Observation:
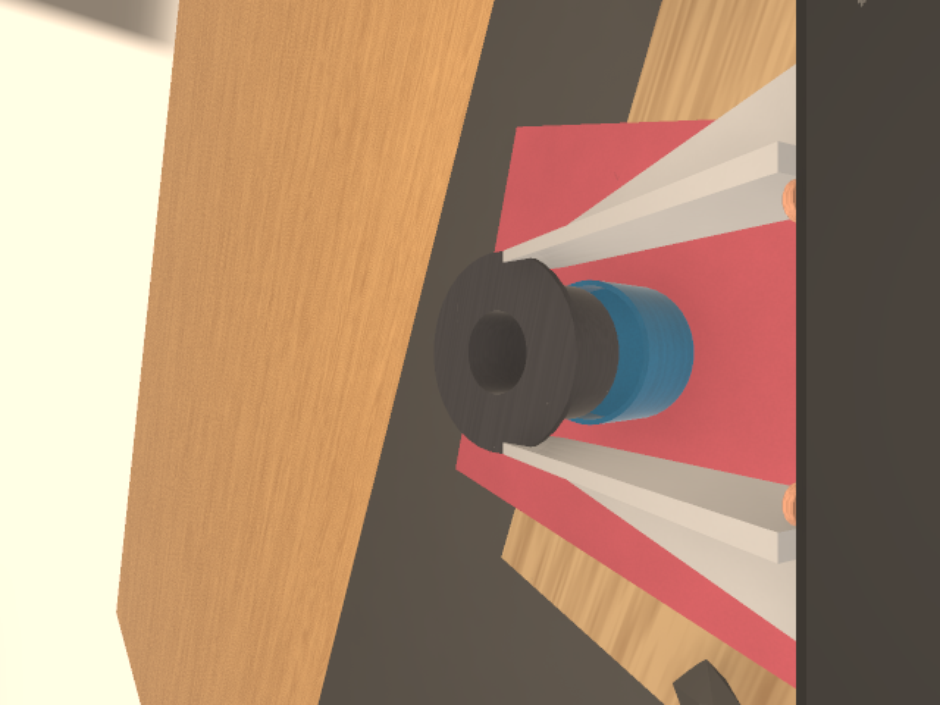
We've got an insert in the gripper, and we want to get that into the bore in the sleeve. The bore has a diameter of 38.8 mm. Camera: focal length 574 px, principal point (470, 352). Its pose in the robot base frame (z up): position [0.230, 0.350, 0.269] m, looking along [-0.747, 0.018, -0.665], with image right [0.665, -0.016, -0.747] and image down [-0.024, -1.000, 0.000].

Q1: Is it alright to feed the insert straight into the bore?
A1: Yes. It's lined up and straight, so slide it straight in.

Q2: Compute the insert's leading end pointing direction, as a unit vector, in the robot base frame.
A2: [0.00, 0.00, -1.00]

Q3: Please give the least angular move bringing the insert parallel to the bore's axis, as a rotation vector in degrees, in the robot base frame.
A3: [0, 0, 0]

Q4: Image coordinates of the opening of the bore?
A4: (584, 352)

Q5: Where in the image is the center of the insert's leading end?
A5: (562, 352)

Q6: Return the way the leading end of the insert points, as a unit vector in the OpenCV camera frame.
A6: [0.75, 0.00, 0.66]

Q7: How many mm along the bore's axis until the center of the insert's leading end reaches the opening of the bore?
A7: 10.2 mm

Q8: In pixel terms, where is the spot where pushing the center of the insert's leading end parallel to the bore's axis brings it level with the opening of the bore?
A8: (584, 352)
